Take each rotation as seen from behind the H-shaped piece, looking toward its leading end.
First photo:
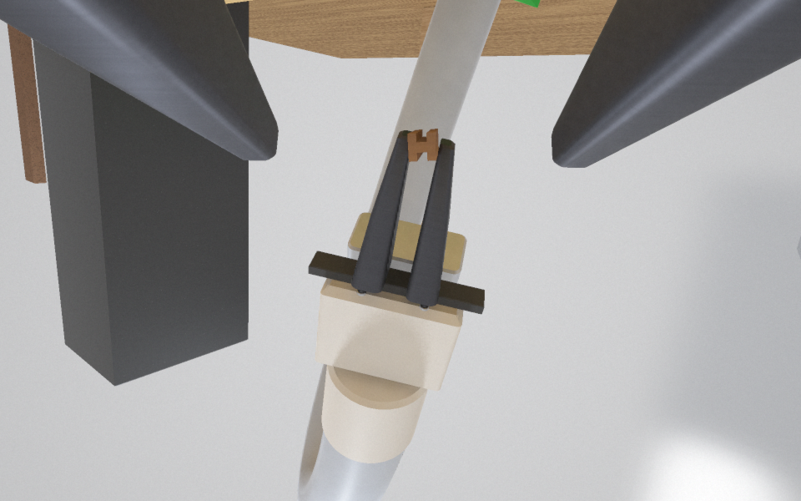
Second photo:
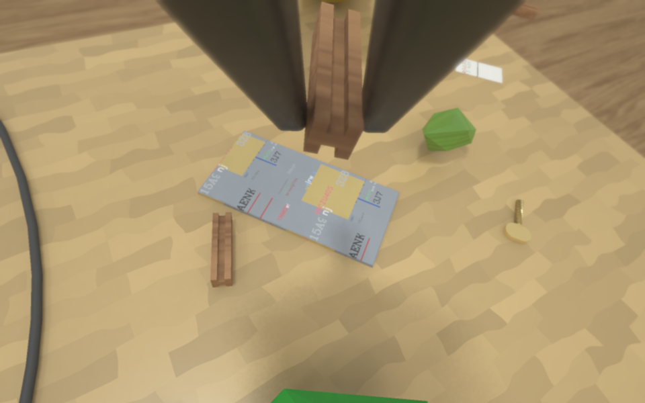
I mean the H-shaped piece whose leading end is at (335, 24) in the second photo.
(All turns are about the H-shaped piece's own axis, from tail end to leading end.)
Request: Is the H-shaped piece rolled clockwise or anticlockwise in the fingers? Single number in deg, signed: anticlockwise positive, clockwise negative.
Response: -15
